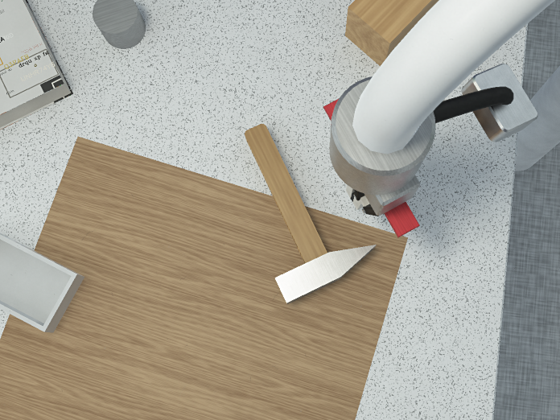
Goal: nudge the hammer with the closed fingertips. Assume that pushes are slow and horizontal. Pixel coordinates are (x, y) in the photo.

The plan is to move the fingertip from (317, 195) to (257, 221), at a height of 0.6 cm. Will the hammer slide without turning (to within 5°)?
No
